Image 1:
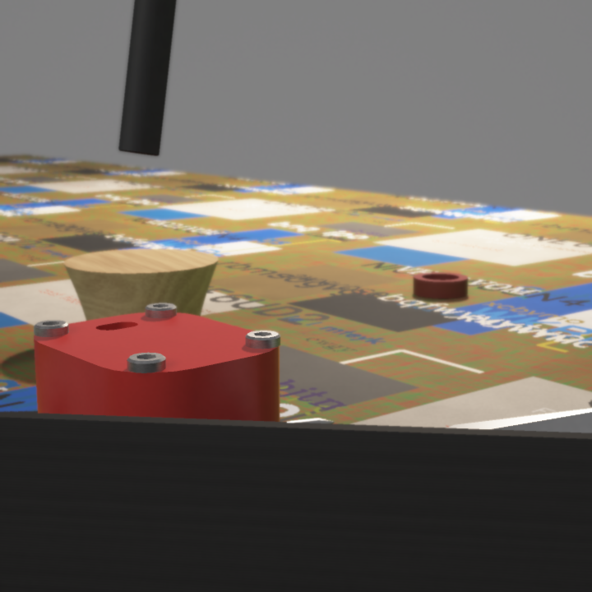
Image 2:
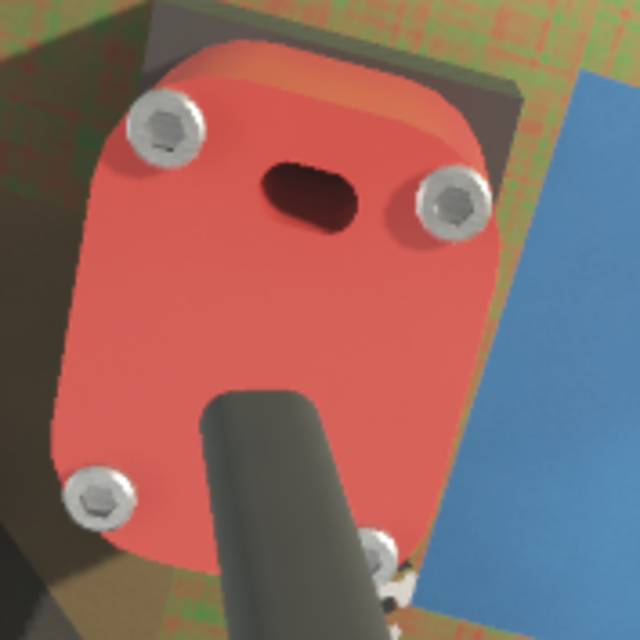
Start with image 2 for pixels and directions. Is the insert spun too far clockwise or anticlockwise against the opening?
anticlockwise
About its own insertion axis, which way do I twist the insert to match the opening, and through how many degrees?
Clockwise, through 12 degrees.
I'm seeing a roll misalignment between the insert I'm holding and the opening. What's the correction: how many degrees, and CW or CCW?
12° CW
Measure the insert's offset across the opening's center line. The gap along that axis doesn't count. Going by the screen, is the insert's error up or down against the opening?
The error is down on the screen.
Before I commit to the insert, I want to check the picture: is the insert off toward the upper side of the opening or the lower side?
It's off toward the lower side in the picture.
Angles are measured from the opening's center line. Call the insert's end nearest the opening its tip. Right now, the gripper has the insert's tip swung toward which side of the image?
Left
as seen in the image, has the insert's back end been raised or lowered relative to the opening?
it's been lowered.
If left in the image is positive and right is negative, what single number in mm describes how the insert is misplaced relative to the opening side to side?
+1.9 mm
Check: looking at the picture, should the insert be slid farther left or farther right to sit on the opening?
Farther right
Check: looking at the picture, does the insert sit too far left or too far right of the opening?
Too far left
